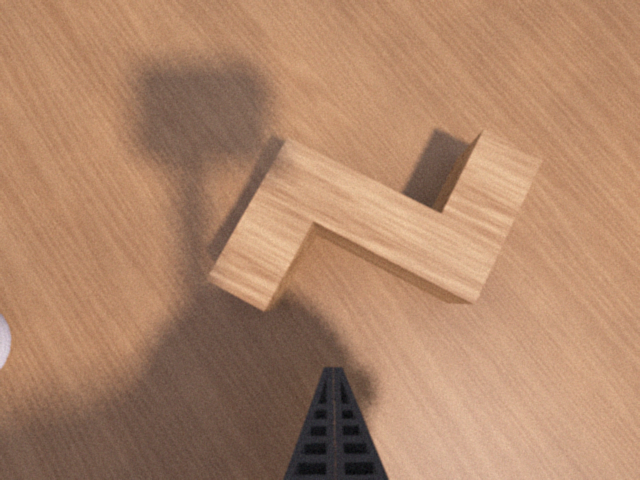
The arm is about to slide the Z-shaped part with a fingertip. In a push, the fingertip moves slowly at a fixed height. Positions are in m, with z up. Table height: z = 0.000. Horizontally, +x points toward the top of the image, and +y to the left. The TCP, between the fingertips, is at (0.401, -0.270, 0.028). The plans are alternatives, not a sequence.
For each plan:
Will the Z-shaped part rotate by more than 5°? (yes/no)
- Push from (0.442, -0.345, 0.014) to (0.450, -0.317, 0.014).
no
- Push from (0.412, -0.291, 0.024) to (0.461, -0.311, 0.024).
yes
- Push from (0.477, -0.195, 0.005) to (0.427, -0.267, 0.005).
yes
